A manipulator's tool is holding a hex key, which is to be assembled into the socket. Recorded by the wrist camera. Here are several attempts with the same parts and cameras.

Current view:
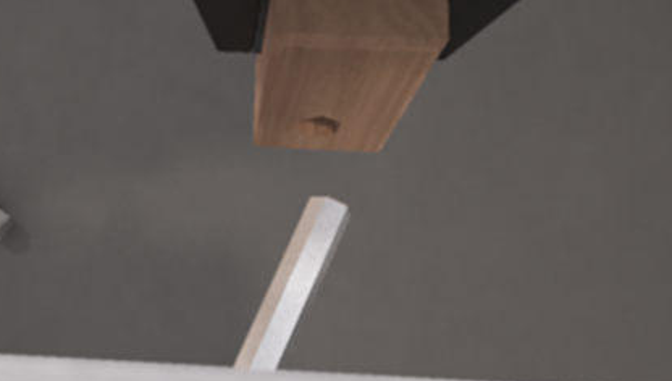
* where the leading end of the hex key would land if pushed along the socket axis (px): [332, 128]

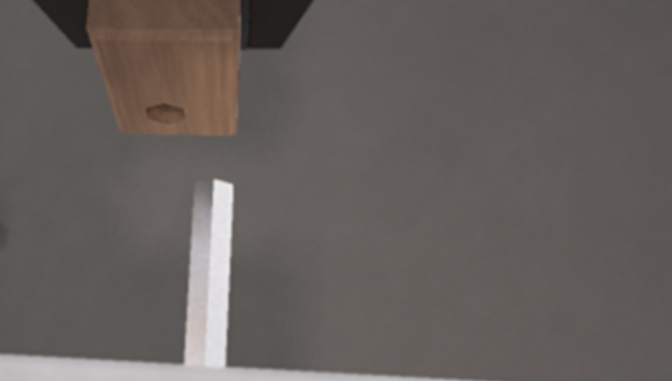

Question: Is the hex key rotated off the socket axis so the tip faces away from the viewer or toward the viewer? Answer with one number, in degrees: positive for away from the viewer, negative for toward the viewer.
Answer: 0
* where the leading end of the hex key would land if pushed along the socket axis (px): [218, 95]

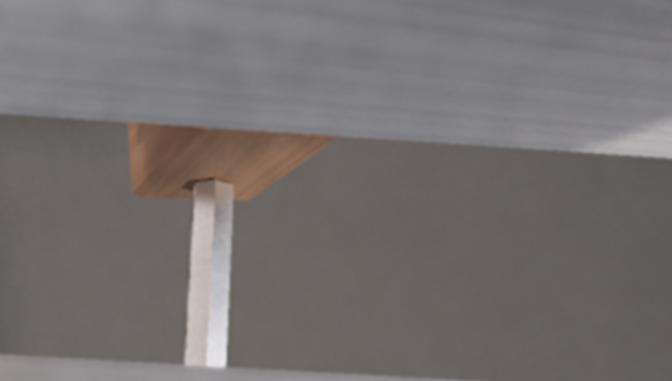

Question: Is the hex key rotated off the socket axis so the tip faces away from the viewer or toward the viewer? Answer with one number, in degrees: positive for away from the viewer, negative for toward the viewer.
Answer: 5
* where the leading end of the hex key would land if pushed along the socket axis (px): [213, 182]

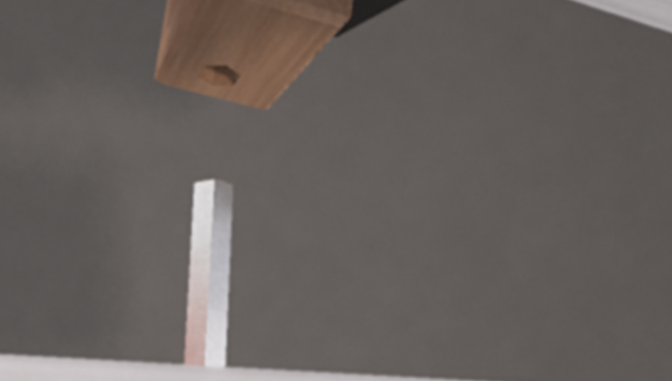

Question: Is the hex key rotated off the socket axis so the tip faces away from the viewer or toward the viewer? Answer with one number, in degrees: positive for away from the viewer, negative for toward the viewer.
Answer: 3
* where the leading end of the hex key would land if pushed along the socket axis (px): [231, 67]

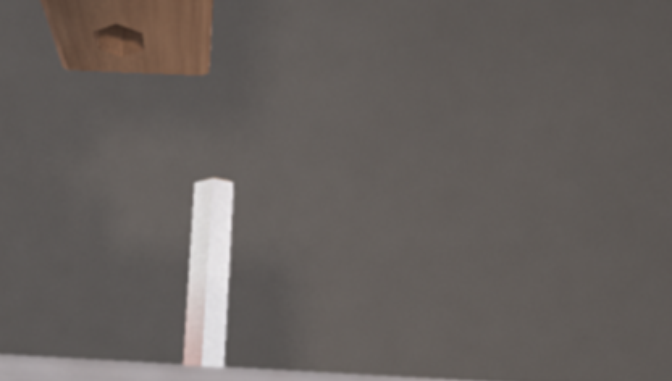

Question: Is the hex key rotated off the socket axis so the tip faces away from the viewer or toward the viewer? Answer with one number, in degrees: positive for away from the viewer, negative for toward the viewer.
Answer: -1
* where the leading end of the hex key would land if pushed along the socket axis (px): [218, 113]

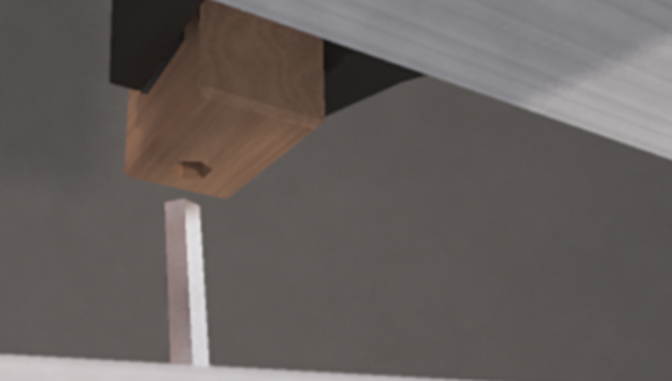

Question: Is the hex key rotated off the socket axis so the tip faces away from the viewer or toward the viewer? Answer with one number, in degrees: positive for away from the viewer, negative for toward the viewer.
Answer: 9
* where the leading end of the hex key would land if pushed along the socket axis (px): [181, 165]

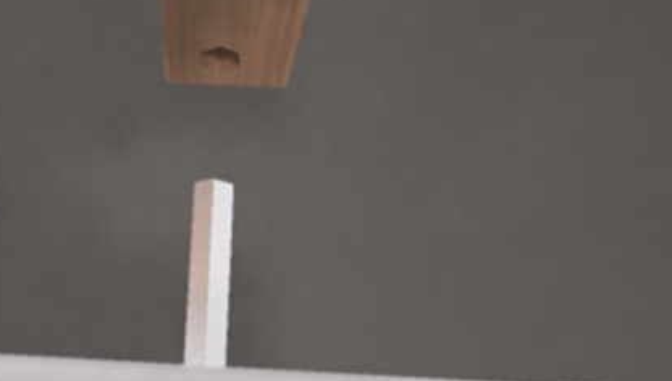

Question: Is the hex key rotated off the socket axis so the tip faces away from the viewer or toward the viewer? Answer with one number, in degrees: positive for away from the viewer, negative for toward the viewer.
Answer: 0
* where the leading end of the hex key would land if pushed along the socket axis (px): [220, 59]

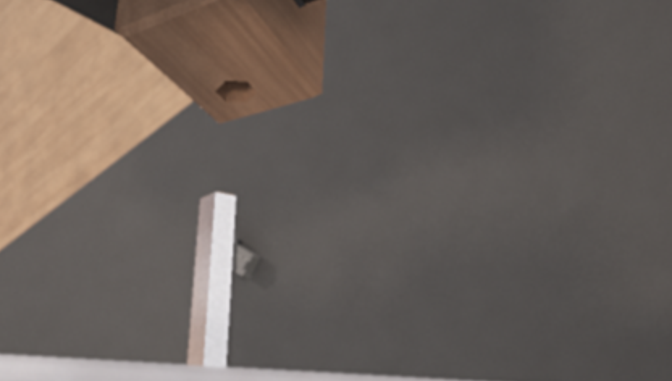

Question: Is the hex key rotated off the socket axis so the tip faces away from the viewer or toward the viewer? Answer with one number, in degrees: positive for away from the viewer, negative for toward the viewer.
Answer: 6
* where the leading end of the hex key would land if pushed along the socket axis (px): [230, 86]
